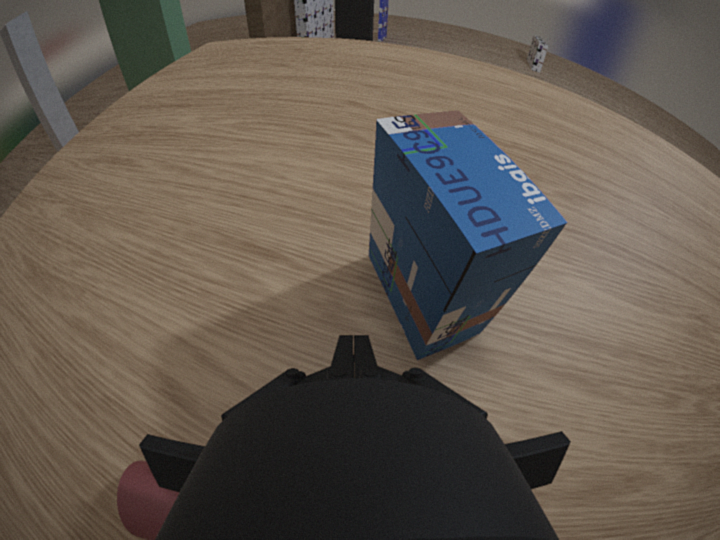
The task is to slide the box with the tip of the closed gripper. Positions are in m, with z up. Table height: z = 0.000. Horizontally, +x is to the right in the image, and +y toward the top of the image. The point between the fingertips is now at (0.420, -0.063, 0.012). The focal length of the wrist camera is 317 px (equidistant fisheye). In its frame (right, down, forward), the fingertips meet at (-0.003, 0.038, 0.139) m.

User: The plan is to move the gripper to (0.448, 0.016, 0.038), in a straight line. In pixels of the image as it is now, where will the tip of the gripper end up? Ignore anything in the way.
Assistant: (408, 190)

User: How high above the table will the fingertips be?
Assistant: 0.038 m

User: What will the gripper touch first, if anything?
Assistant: The box
